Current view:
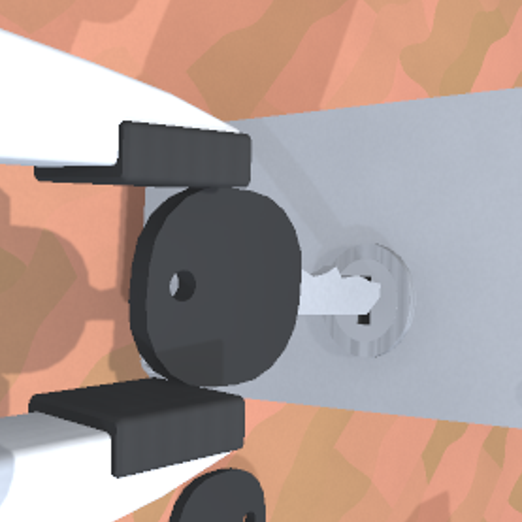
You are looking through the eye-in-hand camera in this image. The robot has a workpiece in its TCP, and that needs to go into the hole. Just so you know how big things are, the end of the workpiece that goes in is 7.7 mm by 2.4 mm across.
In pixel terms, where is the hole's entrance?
(364, 300)

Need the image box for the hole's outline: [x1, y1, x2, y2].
[357, 275, 371, 324]

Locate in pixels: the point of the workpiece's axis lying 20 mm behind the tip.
(287, 287)

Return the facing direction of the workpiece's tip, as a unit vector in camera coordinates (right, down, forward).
[0.53, 0.08, 0.84]

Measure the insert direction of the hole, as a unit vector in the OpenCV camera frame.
[0.52, 0.08, 0.85]

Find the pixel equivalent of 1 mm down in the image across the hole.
6.1

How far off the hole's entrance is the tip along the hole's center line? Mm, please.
0.2 mm

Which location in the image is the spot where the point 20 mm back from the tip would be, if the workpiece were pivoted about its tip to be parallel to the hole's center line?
(288, 287)

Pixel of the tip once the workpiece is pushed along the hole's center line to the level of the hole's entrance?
(374, 290)

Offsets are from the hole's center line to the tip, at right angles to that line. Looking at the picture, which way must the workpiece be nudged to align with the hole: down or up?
Down

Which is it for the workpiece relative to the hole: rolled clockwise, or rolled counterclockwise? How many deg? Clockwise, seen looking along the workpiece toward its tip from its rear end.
3 degrees clockwise

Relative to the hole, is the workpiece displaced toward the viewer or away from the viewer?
Toward the viewer

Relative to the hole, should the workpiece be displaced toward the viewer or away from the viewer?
Away from the viewer

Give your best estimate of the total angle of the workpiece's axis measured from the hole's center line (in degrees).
1
